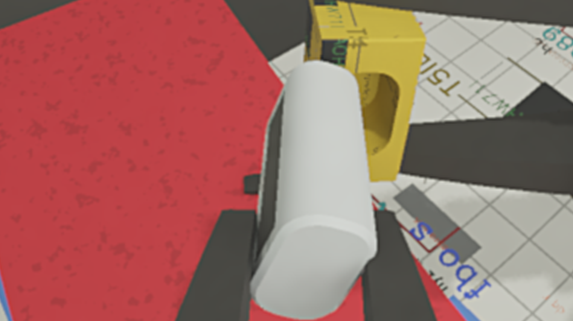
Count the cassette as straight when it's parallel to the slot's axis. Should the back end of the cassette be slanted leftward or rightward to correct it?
It should be slanted rightward.

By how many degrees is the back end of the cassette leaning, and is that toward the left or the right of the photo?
5°, toward the left.

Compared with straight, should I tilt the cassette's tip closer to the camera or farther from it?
Closer to the camera.

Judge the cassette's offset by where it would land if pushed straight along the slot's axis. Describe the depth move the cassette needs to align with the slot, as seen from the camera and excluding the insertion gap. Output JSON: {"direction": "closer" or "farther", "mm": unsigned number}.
{"direction": "farther", "mm": 10.5}

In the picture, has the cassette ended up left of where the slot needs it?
Yes

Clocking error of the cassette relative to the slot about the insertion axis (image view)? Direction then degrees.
CW 17 deg

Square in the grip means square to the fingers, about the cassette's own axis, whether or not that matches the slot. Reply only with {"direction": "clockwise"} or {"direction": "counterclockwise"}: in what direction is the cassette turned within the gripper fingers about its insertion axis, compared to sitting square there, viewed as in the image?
{"direction": "clockwise"}

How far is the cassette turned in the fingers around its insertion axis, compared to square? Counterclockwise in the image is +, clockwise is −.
-21°
